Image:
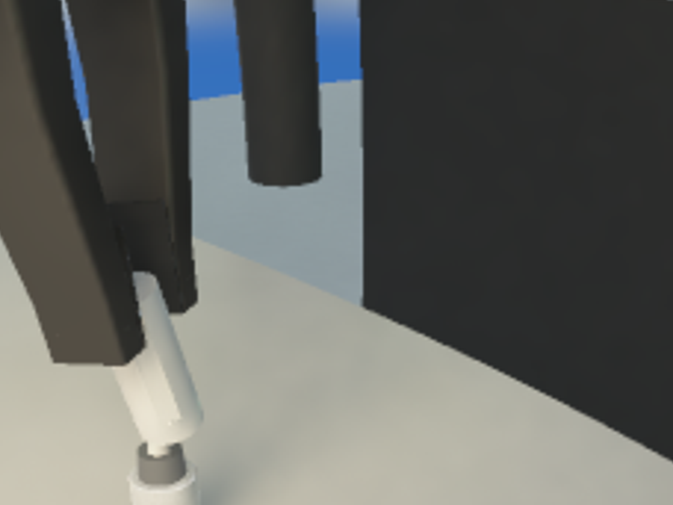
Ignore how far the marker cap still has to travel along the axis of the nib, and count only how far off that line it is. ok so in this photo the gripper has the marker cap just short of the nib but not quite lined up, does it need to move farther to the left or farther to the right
farther to the left
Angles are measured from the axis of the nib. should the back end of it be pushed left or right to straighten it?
right
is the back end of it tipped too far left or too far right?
left
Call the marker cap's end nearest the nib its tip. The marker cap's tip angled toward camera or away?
away
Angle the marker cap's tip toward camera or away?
toward
